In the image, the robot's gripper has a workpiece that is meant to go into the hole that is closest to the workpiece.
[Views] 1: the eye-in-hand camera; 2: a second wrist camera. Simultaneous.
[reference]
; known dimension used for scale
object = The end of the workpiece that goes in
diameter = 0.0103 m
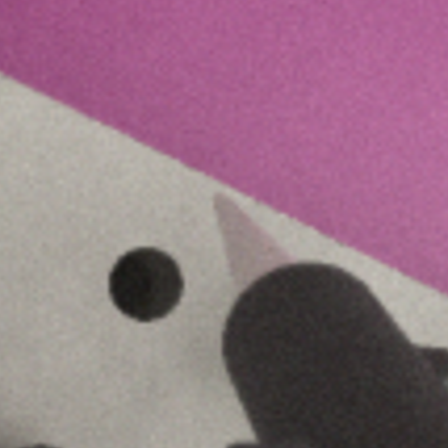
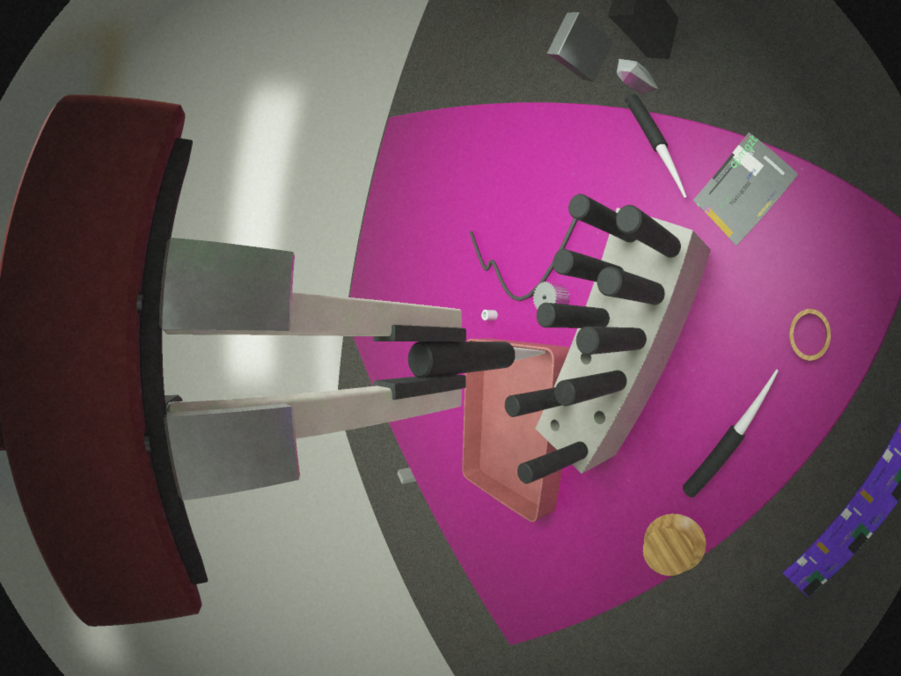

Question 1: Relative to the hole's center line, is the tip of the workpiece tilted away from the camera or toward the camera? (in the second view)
Away
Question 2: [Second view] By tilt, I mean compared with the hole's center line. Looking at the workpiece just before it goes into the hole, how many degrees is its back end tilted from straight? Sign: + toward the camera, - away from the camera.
+17°
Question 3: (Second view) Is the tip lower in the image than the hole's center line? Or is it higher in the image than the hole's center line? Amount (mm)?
Higher, 7.1 mm
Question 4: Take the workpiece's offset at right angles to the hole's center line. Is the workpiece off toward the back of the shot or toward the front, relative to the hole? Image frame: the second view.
Toward the back
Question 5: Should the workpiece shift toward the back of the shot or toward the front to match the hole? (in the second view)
Toward the front
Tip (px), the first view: [220, 200]
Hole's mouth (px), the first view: [145, 284]
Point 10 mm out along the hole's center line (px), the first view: [151, 284]
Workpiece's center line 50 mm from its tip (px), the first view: [294, 324]
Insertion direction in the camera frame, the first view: [0.00, 0.03, 1.00]
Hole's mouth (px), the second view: [585, 357]
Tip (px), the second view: [544, 352]
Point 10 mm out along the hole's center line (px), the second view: [578, 358]
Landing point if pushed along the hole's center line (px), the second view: [575, 349]
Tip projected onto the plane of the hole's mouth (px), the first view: [187, 213]
